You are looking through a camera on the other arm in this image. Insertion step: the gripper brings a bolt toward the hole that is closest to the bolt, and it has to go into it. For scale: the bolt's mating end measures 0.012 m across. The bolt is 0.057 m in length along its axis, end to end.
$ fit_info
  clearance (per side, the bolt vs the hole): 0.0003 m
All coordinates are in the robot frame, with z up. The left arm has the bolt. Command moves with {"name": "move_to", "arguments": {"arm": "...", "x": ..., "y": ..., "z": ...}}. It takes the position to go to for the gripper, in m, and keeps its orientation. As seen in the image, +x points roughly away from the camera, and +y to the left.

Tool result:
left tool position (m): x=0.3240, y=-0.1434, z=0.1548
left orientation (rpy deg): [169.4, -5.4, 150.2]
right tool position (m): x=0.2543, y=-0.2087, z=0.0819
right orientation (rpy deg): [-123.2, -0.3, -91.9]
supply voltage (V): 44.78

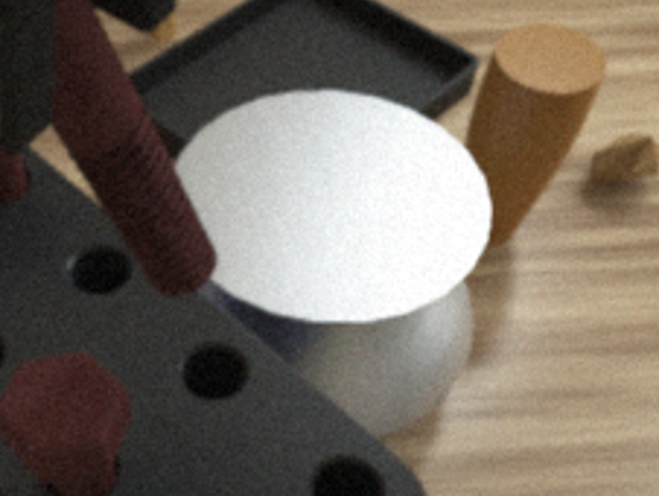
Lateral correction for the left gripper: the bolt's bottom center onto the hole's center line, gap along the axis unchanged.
{"name": "move_to", "arguments": {"arm": "left", "x": 0.3250, "y": -0.1479, "z": 0.1548}}
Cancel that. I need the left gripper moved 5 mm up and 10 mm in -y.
{"name": "move_to", "arguments": {"arm": "left", "x": 0.3240, "y": -0.1534, "z": 0.1598}}
